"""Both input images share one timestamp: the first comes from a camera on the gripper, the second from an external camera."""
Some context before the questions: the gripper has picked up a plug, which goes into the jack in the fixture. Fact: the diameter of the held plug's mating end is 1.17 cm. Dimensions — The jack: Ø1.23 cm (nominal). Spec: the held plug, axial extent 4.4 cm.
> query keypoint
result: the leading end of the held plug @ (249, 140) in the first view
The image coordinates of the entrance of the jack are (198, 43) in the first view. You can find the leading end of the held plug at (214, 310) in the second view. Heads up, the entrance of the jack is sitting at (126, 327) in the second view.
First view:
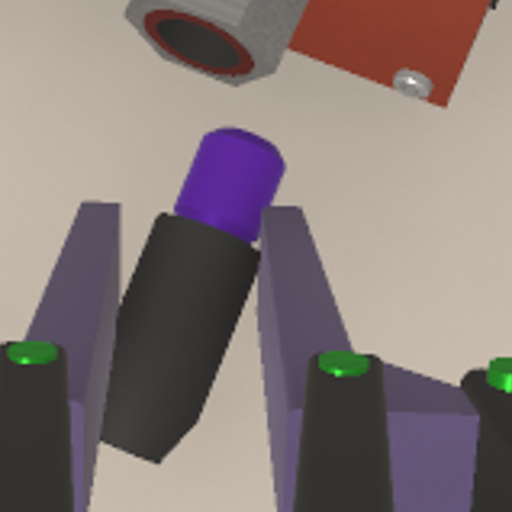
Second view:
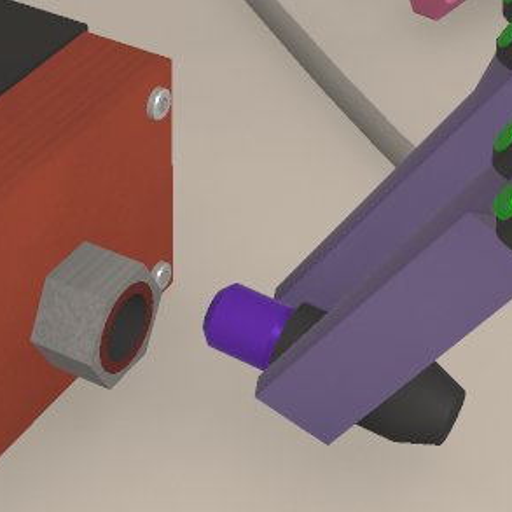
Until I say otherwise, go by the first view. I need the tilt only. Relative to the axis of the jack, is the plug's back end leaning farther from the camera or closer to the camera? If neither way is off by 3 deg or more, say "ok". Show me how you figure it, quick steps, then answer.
Tip at (249, 140)
30 mm back along its center line: (164, 349)
If it were straight, that would be at (155, 342)
The difference has a component of 4.3 px farther from the camera
At about 1.55 px/mm, that's 4.3 / 1.55 = 2.8 mm
Its back end leans asin(2.8 / 30) = 5° that way, so its tip points closer to the camera
Final answer: farther

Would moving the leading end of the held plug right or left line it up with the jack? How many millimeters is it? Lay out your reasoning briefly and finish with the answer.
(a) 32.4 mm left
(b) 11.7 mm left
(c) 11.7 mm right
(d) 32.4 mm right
Tip at (249, 140), jack at (198, 43)
Gap along the axis ≈ 10.1 mm
Pushed straight in, it lands at (279, 75)
Its miss has a component of 86.9 px right
Scale that way ≈ 7.45 px/mm
Offset = 86.9 / 7.45 = 11.7 mm
Final answer: b

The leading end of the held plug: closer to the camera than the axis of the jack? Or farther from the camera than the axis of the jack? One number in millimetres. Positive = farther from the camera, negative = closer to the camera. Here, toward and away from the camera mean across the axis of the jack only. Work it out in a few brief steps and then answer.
The first view: tip at (249, 140), jack at (198, 43)
The second view: tip at (214, 310), jack at (126, 327)
Let g be the gap along the axis, d the offset away from the first view's camera, and s the offset to the right in the first view
s ≈ 11.7 mm
In the first view it looks 8.5 mm out along the axis: 0.92 g + 0.38 d - 0.01 s = 8.5
In the second view it looks -8.2 mm across the axis (down is positive): 0.81 d - 0.59 s = -8.2
Solving: g = 10.0 mm, d = -1.6 mm
Final answer: -1.6

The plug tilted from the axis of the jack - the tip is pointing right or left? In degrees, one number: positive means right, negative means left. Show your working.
Tip at (249, 140)
30 mm back along its center line: (164, 349)
If it were straight, that would be at (155, 342)
The difference has a component of 11.1 px right
At about 7.83 px/mm, that's 11.1 / 7.83 = 1.4 mm
Its back end leans asin(1.4 / 30) = 3° that way, so its tip points left
Final answer: -3

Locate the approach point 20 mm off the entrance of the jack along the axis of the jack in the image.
(136, 171)

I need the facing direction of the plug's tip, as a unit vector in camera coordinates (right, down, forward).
[0.39, -0.91, 0.14]

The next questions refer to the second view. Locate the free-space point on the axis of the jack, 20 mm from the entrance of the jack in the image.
(230, 369)

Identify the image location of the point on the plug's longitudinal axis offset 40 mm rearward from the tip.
(430, 408)

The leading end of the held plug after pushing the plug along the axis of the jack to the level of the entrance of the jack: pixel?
(164, 291)

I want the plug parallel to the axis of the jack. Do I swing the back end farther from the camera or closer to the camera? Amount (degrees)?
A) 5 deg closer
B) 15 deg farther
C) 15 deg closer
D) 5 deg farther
A

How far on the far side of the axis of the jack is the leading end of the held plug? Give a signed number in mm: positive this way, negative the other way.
8.6

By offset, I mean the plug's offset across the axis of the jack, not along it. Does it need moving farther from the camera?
No.
